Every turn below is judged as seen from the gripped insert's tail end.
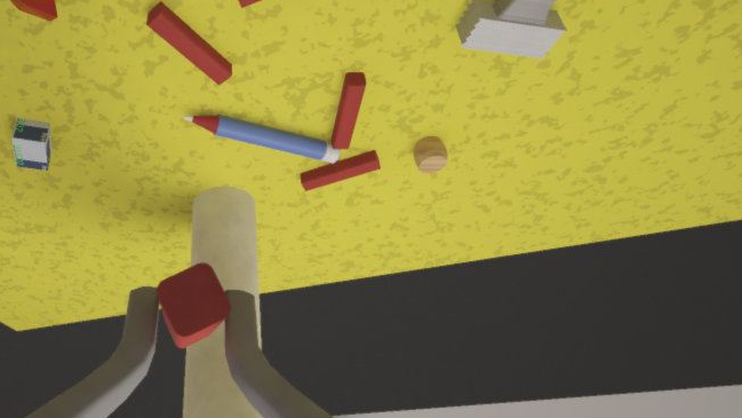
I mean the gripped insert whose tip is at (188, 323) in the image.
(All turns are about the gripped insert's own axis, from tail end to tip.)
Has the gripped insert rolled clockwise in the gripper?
no

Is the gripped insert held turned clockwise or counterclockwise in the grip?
counterclockwise

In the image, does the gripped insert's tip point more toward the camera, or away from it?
away
